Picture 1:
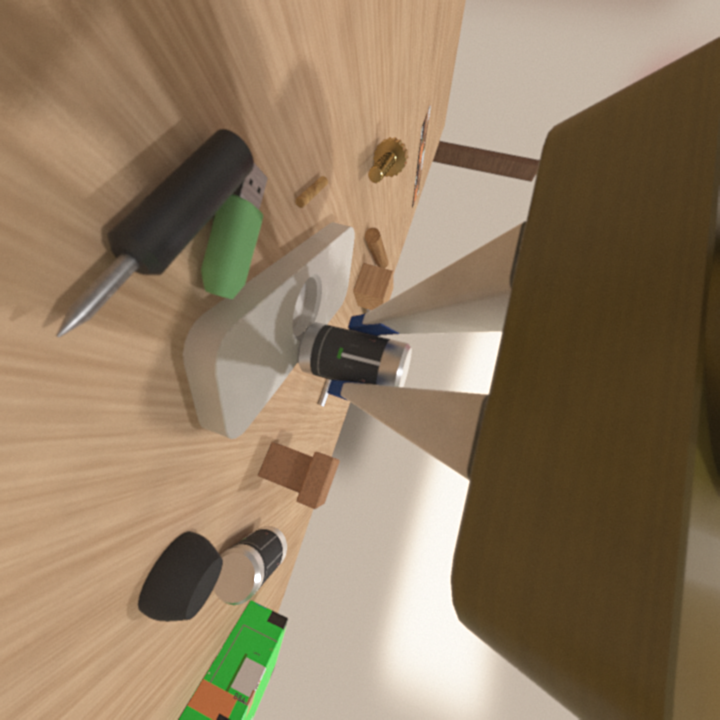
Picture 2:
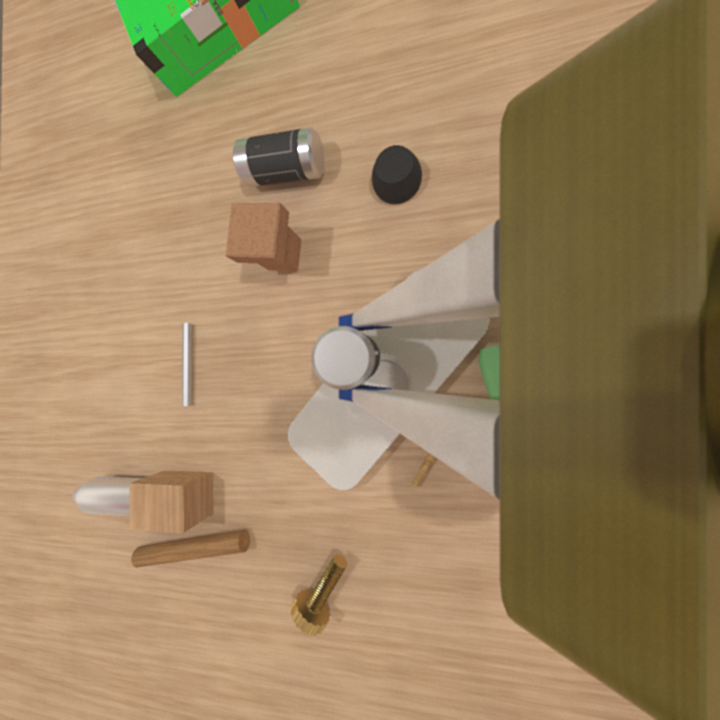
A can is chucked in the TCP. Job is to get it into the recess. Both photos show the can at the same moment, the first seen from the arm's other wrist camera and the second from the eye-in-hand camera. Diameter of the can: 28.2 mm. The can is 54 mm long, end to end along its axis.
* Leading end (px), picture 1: [308, 346]
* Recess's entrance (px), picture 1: [308, 308]
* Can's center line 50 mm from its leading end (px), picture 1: [397, 369]
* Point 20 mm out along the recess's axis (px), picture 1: [344, 319]
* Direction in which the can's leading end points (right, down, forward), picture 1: [-0.94, -0.24, 0.26]
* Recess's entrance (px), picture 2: [382, 385]
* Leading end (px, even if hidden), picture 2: [357, 357]
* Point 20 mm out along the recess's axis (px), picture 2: [376, 387]
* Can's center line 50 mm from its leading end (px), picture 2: [342, 357]
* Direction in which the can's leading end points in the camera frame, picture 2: [0.14, 0.00, 0.99]
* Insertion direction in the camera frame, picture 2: [0.24, 0.04, 0.97]
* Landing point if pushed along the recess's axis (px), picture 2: [358, 357]
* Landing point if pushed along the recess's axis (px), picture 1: [303, 345]
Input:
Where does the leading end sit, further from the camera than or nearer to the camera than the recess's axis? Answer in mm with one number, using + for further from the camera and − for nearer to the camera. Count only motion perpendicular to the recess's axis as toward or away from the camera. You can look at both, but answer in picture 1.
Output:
10.6
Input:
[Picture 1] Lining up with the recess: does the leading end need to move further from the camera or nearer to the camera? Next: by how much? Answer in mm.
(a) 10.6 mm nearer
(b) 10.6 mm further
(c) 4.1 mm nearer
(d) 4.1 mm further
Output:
a
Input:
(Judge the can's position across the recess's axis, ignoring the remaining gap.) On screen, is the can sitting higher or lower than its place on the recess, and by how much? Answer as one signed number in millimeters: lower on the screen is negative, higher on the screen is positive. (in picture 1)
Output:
-19.5 mm
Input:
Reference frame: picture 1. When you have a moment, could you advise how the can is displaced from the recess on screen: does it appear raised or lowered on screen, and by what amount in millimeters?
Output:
Lowered, 19.5 mm
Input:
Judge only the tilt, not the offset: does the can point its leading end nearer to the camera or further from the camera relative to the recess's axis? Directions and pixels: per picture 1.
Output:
Further
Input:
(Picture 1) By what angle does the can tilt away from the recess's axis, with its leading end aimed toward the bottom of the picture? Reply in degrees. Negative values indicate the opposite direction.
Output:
4
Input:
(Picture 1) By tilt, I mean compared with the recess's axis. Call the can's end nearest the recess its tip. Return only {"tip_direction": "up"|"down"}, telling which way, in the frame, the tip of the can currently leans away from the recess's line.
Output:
{"tip_direction": "down"}
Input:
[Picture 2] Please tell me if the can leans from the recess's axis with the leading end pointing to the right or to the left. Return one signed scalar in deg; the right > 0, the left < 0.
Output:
-6
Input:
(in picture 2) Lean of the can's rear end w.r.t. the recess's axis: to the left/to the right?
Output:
Right
